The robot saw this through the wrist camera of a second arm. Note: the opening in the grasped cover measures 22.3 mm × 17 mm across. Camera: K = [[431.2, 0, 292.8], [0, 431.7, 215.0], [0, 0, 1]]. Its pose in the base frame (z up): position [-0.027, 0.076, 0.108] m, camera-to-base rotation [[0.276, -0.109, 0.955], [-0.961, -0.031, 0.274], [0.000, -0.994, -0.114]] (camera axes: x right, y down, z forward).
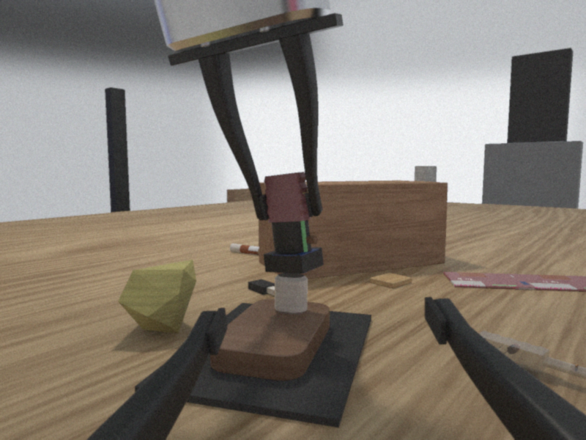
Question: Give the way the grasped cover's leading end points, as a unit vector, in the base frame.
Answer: [0.00, -0.11, -0.99]
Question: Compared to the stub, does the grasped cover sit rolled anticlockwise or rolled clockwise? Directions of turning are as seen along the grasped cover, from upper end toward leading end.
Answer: Clockwise
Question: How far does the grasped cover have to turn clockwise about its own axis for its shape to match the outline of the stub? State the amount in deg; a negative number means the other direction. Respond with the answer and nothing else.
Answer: -19.8
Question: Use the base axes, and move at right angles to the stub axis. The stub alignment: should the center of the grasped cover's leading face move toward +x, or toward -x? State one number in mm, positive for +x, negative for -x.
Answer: -3
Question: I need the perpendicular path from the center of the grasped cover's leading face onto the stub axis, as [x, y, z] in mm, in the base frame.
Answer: [-3.3, 1.3, 0.0]
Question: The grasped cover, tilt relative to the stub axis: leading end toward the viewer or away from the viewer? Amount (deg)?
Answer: Toward, 2.0 degrees
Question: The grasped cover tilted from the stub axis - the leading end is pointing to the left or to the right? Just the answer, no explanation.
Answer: Right
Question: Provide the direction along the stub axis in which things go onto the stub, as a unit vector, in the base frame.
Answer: [0.00, 0.00, -1.00]
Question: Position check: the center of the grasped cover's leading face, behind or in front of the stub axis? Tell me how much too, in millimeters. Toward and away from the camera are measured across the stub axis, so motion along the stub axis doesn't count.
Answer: Can't tell exactly from this view: somewhere between 5 mm in front and 6 mm behind. A closer look or another angle would help.
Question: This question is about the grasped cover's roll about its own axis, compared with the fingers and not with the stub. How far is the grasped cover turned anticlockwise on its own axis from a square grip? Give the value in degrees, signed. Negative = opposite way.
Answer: -14.9
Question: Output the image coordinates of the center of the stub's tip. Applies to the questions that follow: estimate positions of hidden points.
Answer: (291, 275)
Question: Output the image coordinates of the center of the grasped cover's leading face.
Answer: (294, 268)
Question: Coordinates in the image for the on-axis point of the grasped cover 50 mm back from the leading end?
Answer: (285, 189)
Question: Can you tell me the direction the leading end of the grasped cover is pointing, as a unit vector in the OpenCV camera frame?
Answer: [0.11, 0.99, 0.08]
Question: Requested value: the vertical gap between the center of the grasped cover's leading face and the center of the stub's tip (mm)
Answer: 4 mm
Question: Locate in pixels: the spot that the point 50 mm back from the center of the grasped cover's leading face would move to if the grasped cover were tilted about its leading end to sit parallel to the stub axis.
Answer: (294, 188)
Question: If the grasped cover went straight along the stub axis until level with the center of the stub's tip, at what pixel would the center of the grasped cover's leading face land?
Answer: (294, 274)
